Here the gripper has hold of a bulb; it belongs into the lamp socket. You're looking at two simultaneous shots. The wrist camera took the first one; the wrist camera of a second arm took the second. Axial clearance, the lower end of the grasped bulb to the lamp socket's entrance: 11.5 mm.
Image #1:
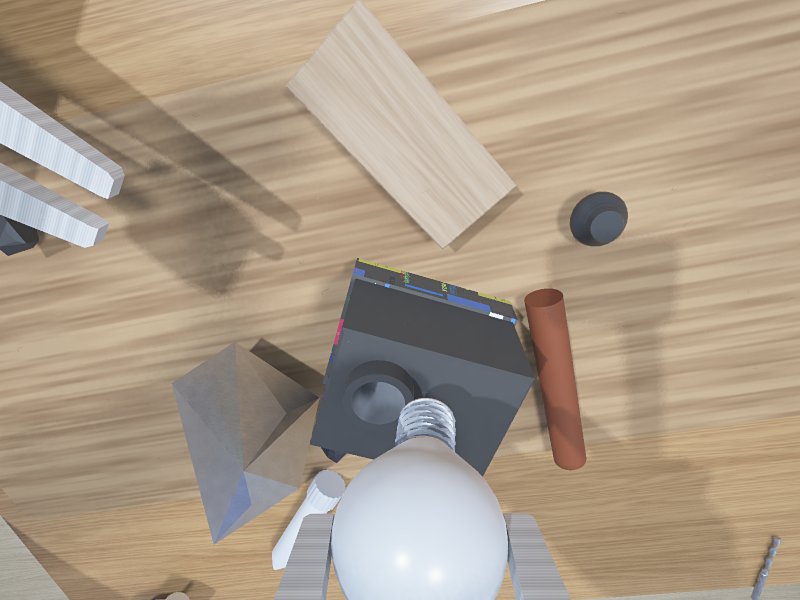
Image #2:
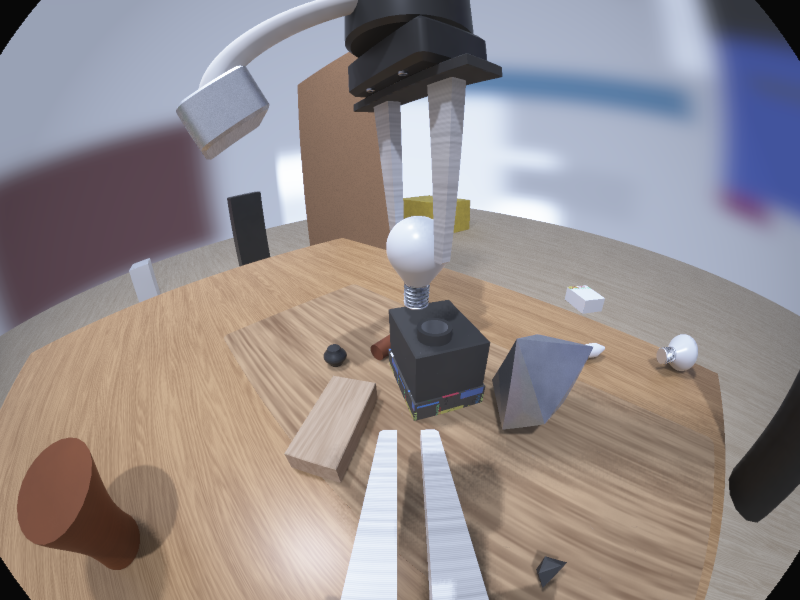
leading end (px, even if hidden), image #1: (426, 418)
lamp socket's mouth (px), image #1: (378, 403)
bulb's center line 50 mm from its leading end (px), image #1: (415, 583)
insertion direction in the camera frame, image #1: [0.02, -0.46, 0.89]
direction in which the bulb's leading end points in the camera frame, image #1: [0.10, -0.45, 0.89]
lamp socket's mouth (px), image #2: (434, 326)
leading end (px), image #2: (416, 303)
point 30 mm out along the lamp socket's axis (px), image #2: (436, 284)
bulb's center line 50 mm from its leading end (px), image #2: (418, 231)
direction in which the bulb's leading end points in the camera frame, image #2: [-0.01, 0.86, 0.52]
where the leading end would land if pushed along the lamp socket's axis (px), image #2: (416, 318)
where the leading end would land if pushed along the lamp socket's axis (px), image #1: (425, 394)
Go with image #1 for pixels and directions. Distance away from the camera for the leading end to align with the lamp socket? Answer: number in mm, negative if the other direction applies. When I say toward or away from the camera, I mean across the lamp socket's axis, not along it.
4.3
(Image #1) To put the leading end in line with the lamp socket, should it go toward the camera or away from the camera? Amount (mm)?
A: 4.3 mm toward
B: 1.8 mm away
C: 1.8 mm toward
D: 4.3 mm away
D
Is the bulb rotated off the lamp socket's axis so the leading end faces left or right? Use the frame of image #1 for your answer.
right
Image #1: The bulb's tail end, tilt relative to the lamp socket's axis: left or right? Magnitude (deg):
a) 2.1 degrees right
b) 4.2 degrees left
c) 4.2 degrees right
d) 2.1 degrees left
b
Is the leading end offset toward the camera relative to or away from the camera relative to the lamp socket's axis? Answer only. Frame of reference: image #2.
away
